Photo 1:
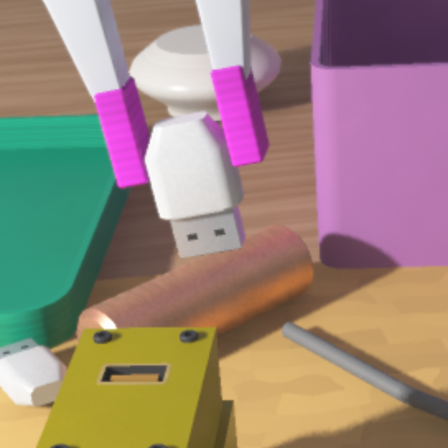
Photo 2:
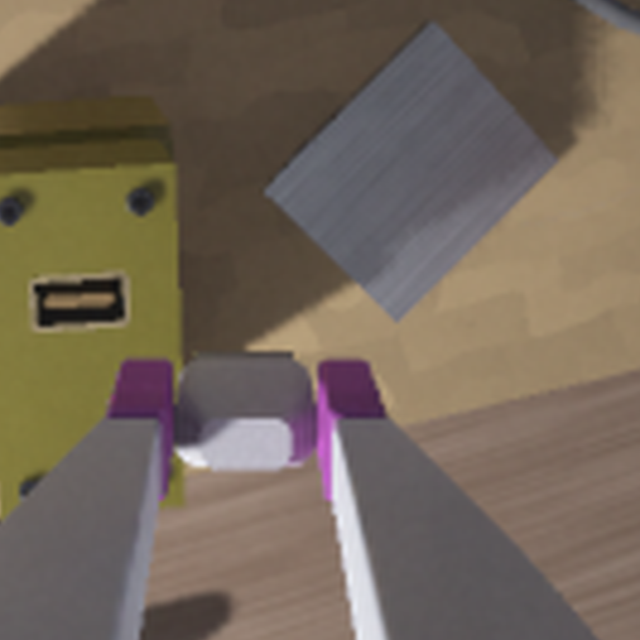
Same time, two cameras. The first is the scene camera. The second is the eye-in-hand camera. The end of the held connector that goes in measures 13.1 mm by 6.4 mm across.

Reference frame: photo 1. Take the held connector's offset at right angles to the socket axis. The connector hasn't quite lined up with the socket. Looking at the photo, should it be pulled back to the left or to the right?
It should be pulled back to the left.
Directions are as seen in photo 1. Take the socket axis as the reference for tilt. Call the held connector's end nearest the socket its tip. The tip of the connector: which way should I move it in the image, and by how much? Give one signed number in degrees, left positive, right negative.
9°
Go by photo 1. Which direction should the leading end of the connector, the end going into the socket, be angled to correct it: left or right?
left
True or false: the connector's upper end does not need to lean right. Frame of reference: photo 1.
false
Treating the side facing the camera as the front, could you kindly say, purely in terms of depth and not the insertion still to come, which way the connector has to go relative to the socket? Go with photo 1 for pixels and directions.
Toward the back
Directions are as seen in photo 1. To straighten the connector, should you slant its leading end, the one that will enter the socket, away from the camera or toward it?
away
